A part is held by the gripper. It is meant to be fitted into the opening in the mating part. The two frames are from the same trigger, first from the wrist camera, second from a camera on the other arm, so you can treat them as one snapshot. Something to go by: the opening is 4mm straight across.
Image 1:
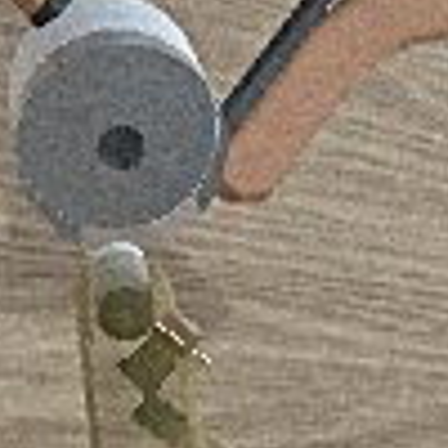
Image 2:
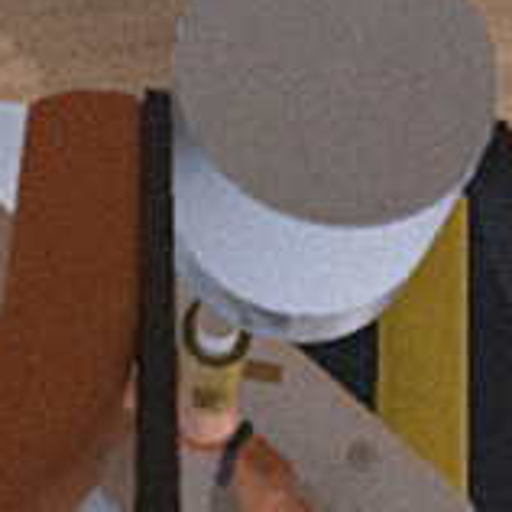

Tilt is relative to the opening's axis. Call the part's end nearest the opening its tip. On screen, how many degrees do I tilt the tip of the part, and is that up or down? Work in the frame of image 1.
4°, down

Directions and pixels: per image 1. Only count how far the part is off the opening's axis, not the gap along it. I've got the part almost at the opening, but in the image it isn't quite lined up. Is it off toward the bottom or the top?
top

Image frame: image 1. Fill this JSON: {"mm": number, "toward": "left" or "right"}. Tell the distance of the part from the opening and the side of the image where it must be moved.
{"mm": 2.7, "toward": "right"}

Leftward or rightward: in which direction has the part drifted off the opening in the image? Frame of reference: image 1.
Leftward

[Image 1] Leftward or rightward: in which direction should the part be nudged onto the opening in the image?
Rightward
